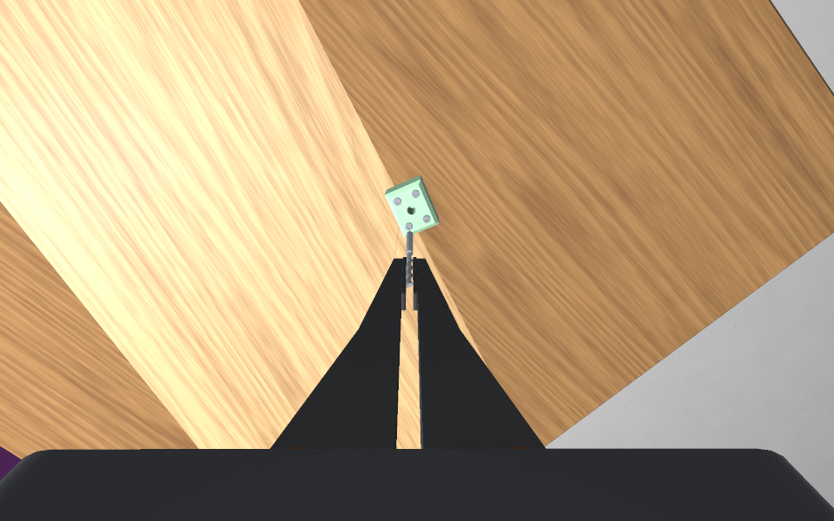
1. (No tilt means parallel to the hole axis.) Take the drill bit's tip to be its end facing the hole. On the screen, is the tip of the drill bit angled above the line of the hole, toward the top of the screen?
Yes

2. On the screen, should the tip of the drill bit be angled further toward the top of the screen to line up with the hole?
No

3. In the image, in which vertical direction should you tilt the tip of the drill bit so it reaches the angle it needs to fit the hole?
Down

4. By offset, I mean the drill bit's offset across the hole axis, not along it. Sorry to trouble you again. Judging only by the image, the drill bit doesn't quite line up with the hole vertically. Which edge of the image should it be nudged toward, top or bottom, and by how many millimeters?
Top, 8.5 mm
